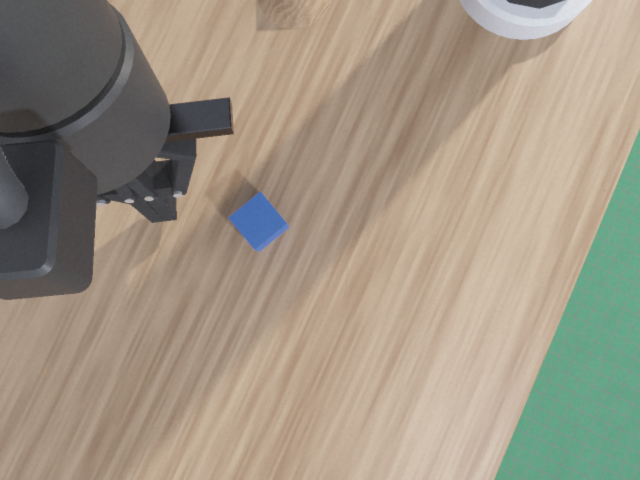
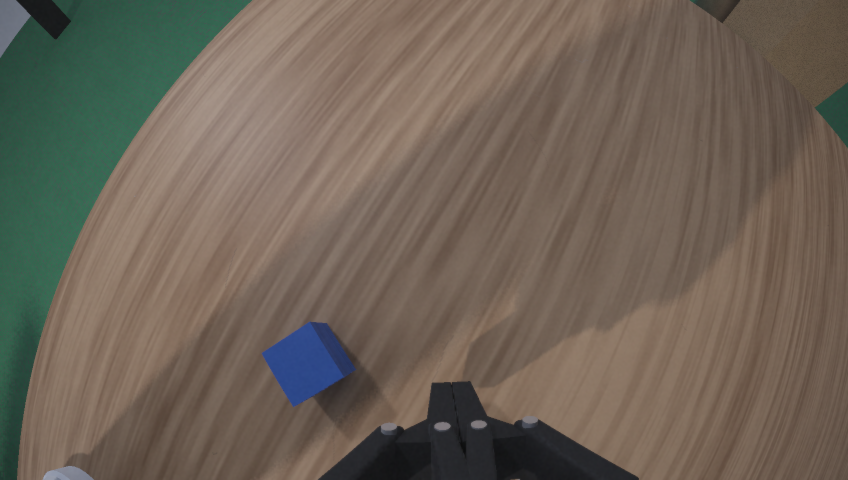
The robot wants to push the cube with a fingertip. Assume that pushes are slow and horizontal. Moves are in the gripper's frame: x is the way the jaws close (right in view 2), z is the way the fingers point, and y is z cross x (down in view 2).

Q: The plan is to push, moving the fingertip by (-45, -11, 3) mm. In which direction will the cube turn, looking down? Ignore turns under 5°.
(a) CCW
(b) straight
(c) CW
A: b
